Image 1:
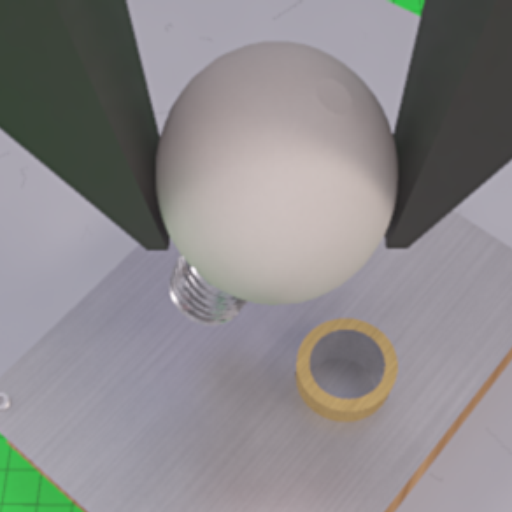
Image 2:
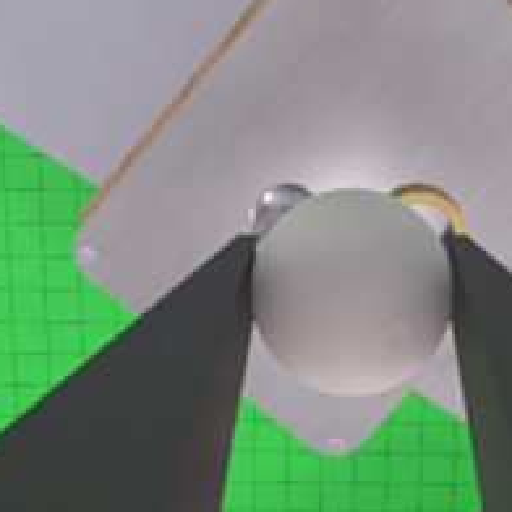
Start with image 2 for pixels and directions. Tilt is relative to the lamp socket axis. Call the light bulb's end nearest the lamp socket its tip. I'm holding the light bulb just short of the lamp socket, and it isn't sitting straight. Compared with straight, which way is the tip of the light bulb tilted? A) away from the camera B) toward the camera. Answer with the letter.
B
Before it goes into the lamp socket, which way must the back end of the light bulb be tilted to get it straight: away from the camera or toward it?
The back end must be tilted 3° toward the camera.
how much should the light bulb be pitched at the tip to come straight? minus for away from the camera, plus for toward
-3°
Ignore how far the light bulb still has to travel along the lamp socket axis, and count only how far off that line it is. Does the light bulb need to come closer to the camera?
No.
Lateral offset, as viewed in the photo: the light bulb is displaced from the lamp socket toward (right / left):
Left
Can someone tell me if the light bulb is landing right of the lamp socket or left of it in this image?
It's landing left of it.
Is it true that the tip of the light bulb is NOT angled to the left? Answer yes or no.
no
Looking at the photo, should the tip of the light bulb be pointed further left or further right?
It should be pointed further right.
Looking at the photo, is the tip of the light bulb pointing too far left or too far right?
It's pointing too far left.
